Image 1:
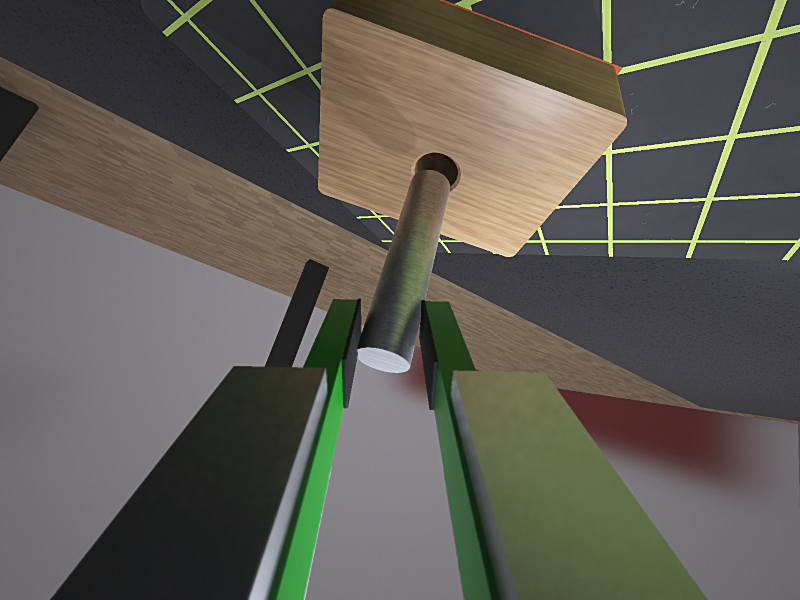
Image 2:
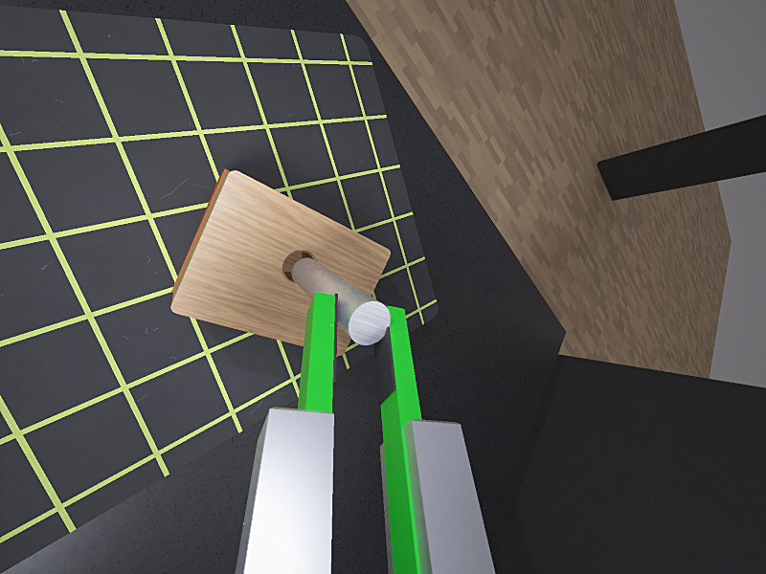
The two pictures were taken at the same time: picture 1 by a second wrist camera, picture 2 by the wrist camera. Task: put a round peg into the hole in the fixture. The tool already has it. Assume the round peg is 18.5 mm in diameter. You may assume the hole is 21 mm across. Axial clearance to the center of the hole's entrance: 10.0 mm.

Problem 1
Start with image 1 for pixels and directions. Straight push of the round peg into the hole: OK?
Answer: Yes. It's lined up and straight, so guide it straight in.
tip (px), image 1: [430, 187]
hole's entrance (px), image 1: [435, 174]
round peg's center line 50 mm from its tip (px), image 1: [407, 271]
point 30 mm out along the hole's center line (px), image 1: [423, 217]
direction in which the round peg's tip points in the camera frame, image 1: [0.24, -0.82, 0.53]
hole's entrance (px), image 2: [301, 268]
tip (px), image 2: [306, 272]
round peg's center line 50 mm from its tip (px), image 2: [335, 295]
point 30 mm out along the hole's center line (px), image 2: [315, 279]
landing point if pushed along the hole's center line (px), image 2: [302, 268]
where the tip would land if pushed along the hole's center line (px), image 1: [433, 173]
